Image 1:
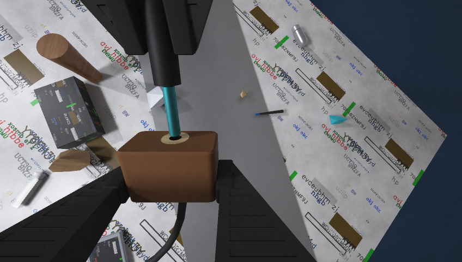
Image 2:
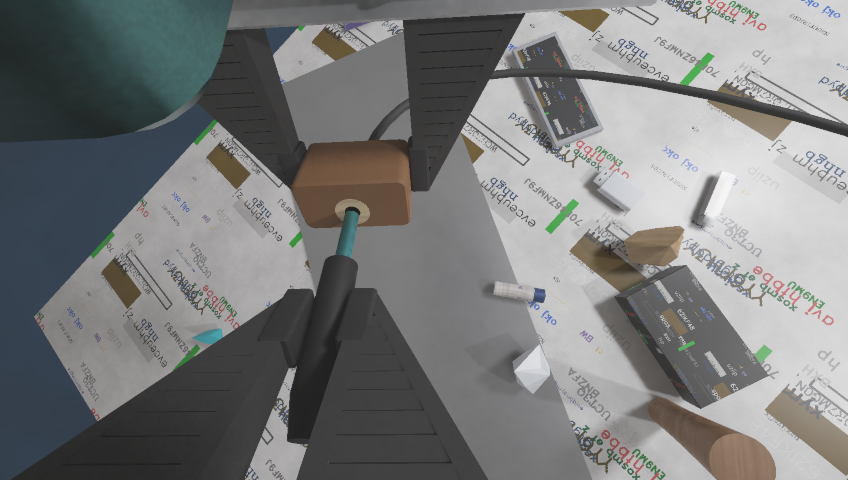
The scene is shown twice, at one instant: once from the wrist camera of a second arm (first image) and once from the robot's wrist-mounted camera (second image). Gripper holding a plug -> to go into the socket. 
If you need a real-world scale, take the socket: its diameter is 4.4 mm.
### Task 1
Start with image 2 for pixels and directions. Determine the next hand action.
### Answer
It's lined up and straight, so guide it straight in.
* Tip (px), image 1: (175, 135)
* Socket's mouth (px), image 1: (175, 137)
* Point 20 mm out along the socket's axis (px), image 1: (167, 80)
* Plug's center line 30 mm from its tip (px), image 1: (161, 41)
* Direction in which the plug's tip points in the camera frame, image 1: [0.00, 0.92, 0.40]
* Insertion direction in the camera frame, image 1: [0.00, 0.92, 0.40]
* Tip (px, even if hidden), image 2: (352, 214)
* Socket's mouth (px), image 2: (352, 212)
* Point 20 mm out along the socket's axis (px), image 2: (340, 268)
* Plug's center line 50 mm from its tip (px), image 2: (310, 411)
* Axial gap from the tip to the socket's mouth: 0.8 mm
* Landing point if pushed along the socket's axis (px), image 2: (352, 212)
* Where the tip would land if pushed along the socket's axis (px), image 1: (175, 137)
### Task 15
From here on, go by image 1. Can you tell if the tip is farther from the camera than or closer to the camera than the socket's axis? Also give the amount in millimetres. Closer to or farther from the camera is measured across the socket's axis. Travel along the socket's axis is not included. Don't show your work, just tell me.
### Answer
Farther, 0.1 mm
